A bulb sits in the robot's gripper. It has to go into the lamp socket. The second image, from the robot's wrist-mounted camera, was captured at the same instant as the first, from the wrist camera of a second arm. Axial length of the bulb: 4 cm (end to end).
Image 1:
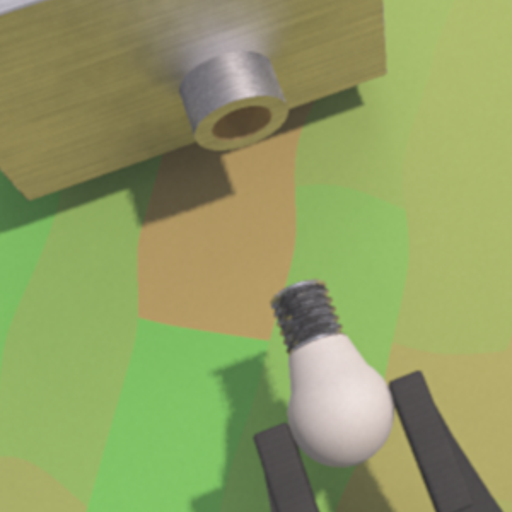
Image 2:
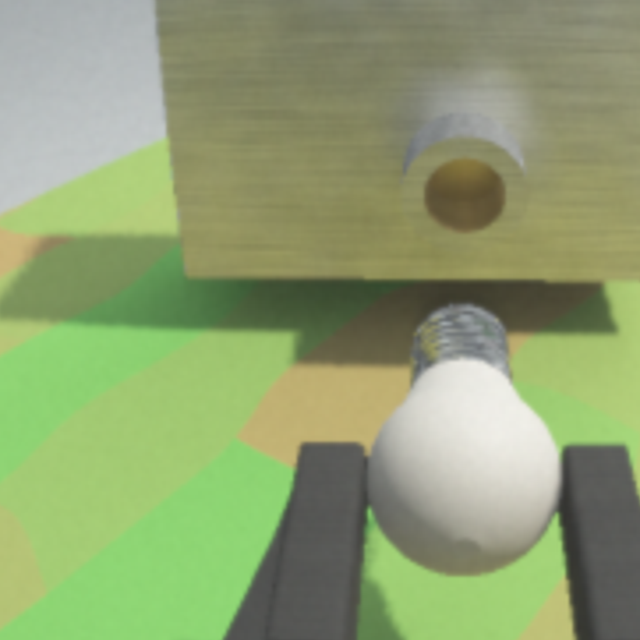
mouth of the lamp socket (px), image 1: (242, 123)
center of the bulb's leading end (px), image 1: (297, 292)
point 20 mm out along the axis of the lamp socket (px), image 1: (268, 194)
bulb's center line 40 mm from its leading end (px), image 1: (359, 461)
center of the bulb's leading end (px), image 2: (460, 344)
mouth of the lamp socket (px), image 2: (464, 196)
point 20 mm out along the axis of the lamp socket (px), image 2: (467, 246)
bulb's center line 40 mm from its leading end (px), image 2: (465, 548)
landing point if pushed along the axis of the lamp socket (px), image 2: (457, 211)
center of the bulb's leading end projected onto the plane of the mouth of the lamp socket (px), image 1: (238, 131)
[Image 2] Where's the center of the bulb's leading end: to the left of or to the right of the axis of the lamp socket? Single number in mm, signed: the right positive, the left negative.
-1
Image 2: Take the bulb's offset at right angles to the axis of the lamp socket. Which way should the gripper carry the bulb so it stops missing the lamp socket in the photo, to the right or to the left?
It should carry it to the right.
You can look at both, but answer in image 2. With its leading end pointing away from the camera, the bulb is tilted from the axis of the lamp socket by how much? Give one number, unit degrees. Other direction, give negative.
0
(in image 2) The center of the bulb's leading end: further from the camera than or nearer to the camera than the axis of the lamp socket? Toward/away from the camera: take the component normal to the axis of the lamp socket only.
further
